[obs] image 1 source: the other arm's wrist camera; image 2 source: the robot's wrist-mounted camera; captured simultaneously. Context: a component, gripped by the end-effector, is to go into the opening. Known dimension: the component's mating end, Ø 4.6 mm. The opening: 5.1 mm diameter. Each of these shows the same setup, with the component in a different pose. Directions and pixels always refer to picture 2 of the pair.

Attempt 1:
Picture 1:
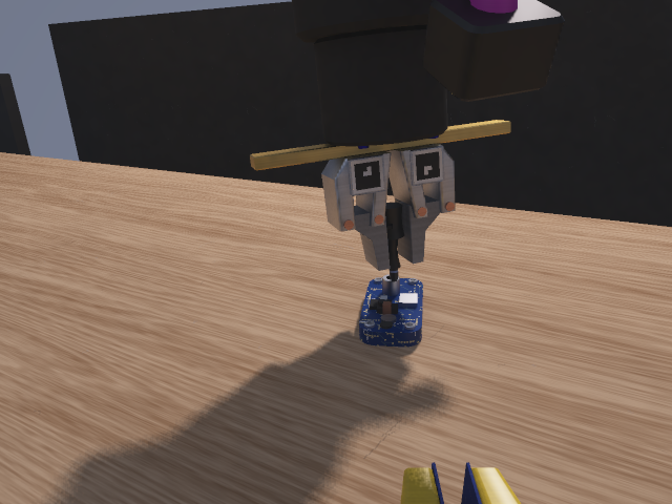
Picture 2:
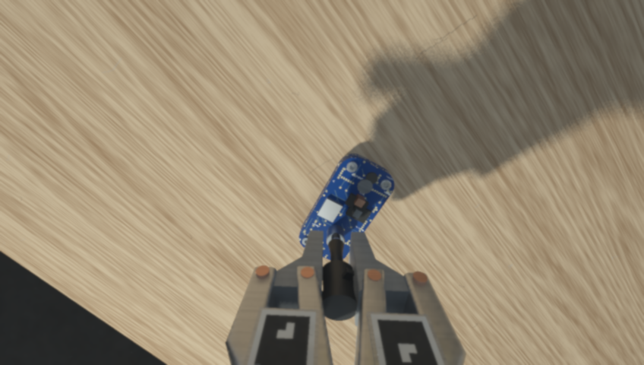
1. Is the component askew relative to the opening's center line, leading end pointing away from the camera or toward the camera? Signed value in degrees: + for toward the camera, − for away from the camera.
4

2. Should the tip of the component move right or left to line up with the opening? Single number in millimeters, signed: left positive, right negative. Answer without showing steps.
0.1
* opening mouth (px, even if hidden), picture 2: (335, 241)
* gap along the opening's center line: 0.3 mm

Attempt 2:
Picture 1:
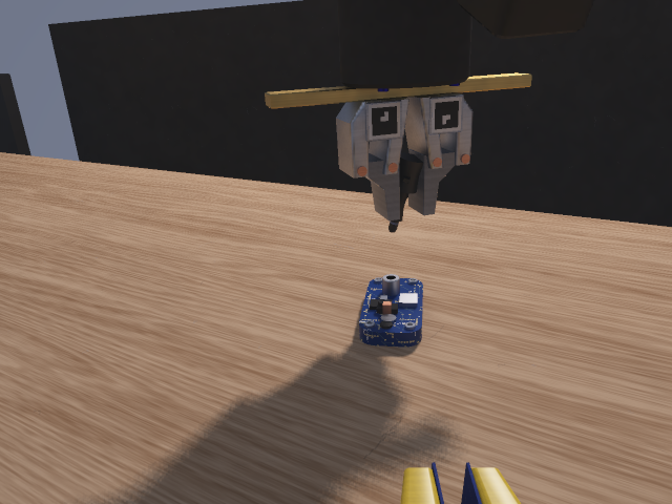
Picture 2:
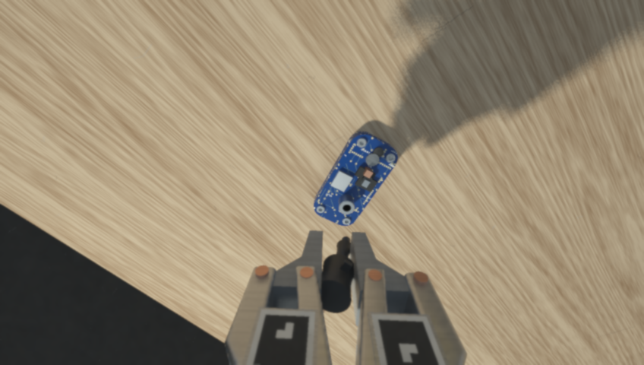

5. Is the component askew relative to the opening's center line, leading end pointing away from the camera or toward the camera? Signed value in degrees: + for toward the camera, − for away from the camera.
-11

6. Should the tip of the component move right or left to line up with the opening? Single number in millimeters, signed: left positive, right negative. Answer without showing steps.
-2.2
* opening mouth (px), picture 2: (346, 208)
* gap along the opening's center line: 24.8 mm
